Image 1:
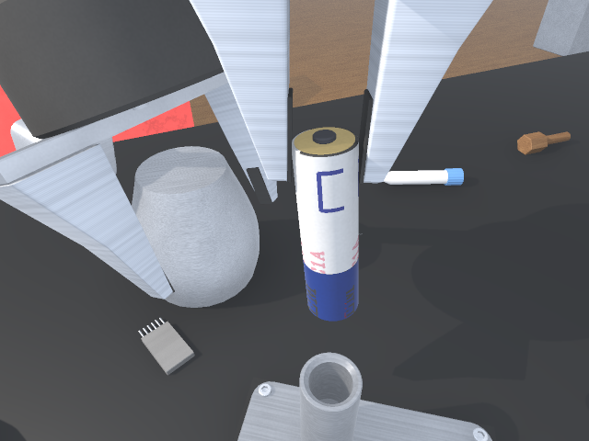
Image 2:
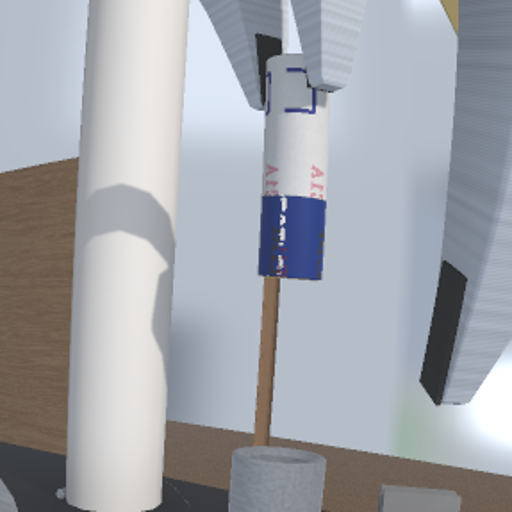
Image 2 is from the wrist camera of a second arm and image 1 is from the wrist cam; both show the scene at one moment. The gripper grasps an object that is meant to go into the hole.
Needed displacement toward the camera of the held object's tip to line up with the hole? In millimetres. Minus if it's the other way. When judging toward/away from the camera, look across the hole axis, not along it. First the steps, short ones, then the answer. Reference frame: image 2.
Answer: Image 2: bottom at [289, 278], hole at [279, 454]
Image 1: bottom at [332, 302], hole at [330, 379]
Let g be the gap along the axis, d the offset away from image 2's camera, and s the offset to the right in image 2
s ≈ -0.5 mm
In image 2 it looks 38.9 mm out along the axis: 0.98 g + 0.17 d = 38.9
In image 1 it looks -1.2 mm across the axis (right is positive): 0.84 d - 0.54 s = -1.2
Solving: g = 40.0 mm, d = -1.8 mm
Answer: -1.8
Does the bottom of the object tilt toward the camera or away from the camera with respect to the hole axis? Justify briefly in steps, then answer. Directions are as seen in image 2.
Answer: If it were straight, the object would be seen about 95° from end-on
It's seen about 90° from end-on
Its top leans 95 - 90 = 5° toward the camera, so its bottom points away from the camera
Answer: away
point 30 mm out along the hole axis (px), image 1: [335, 327]
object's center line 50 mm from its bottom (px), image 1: [324, 139]
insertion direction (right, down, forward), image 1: [0.02, 0.77, 0.63]
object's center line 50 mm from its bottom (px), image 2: [298, 62]
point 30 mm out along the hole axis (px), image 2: [289, 322]
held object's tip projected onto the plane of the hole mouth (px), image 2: [277, 455]
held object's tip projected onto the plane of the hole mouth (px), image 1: [327, 375]
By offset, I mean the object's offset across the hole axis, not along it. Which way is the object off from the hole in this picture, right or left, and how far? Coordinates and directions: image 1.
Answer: Left, 1.1 mm
